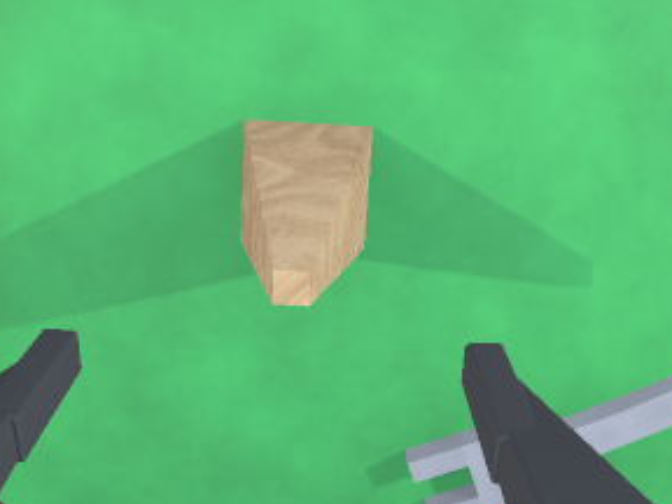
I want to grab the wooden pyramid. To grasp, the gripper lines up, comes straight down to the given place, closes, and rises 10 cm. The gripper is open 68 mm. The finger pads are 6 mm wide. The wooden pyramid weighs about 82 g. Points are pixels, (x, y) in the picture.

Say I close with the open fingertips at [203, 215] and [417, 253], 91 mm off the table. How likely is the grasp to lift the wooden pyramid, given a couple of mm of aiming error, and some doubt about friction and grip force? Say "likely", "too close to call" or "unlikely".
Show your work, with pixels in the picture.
Way in: clear.
The fingers overlap it by 21 mm from their tips.
Width at the pads: 20 mm
Once gripped, the pads press on it about 10° from head-on.
Weight: about 82 g
Center of mass: [302, 208], 8 mm horizontally from the middle of where it's gripped
The pads can hold that.
Answer: likely
